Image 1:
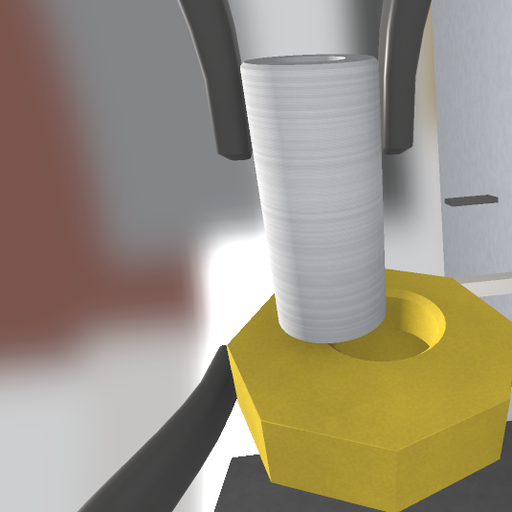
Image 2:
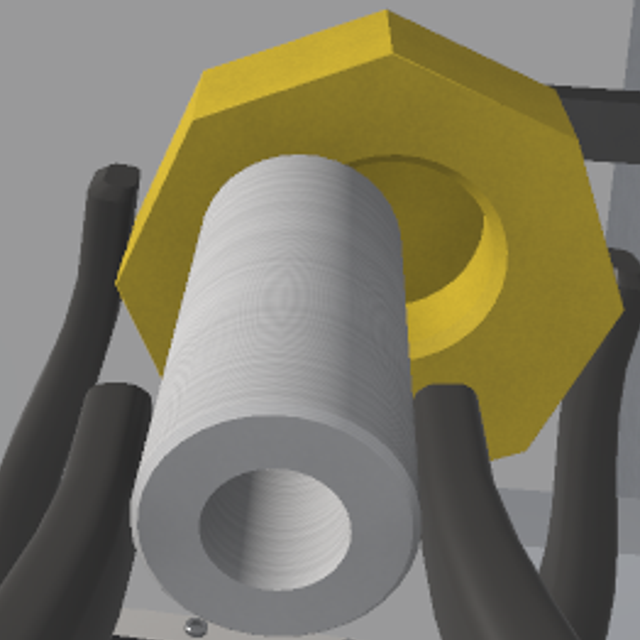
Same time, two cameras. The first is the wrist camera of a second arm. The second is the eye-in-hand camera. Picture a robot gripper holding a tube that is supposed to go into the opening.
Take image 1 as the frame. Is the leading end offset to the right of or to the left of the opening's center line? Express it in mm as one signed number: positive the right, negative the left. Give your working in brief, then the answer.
Leading end at (332, 311), opening at (382, 320)
Gap along the axis ≈ 2.3 mm
Pushed straight in, it lands at (333, 318)
Its miss has a component of 49.0 px to the left
Scale that way ≈ 3.38 px/mm
Offset = 49.0 / 3.38 = 14.5 mm
=> -14.5
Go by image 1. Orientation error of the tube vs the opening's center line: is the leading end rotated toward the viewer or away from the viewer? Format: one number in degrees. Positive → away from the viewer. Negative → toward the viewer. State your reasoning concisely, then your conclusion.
Leading end at (332, 311)
50 mm back along its center line: (317, 139)
If it were straight, that would be at (322, 140)
The difference has a component of 1.6 px away from the viewer
At about 1.06 px/mm, that's 1.6 / 1.06 = 1.5 mm
Its rear end leans asin(1.5 / 50) = 2° that way, so its leading end points toward the viewer
=> -2
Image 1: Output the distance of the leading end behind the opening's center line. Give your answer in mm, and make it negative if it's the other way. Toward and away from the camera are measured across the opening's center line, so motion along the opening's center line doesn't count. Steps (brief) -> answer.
Image 1: leading end at (332, 311), opening at (382, 320)
Image 2: leading end at (300, 248), opening at (389, 262)
Let g be the gap along the axis, d the offset away from image 1's camera, and s the offset to the right in image 1
s ≈ -14.5 mm
In image 1 it looks 2.6 mm out along the axis: 0.82 g + 0.57 d + 0.03 s = 2.6
In image 2 it looks -3.5 mm out along the axis: 0.48 g - 0.85 d + 0.19 s = -3.5
Solving: g = 2.2 mm, d = 2.1 mm
=> 2.1
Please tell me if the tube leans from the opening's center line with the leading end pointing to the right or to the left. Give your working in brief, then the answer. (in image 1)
Leading end at (332, 311)
50 mm back along its center line: (317, 139)
If it were straight, that would be at (322, 140)
The difference has a component of 5.6 px to the left
At about 4.1 px/mm, that's 5.6 / 4.1 = 1.4 mm
Its rear end leans asin(1.4 / 50) = 2° that way, so its leading end points to the right
=> right
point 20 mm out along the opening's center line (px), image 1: (382, 260)
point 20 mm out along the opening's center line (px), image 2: (396, 329)
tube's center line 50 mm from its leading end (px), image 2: (283, 433)
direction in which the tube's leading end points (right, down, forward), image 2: [0.02, -0.45, 0.89]
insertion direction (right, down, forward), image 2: [0.00, -0.48, 0.88]
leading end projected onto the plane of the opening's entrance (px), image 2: (300, 242)
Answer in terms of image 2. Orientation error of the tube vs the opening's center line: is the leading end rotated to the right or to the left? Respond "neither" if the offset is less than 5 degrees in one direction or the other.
neither
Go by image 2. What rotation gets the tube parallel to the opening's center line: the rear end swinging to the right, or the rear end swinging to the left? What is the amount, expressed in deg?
right, 1 degree
